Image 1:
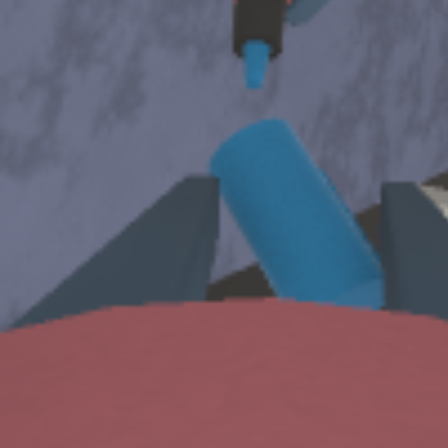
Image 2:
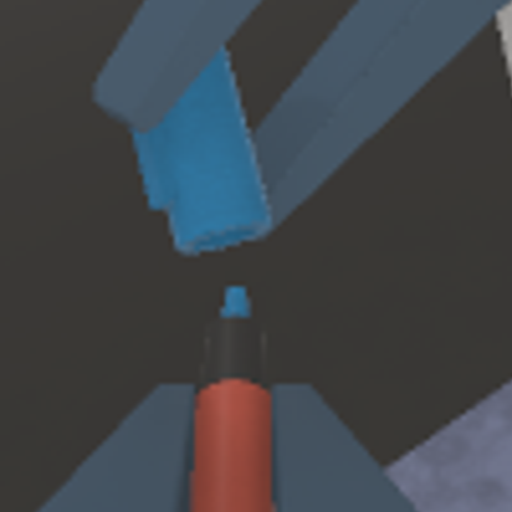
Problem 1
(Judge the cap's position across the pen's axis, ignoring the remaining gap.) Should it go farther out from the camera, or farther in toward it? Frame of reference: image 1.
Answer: Farther in toward the camera, 2.0 mm.
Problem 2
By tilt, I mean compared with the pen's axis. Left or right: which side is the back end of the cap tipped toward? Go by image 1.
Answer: Right
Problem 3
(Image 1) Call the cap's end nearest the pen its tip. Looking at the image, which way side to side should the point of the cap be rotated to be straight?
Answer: Right
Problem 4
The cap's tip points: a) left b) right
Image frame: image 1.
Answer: a
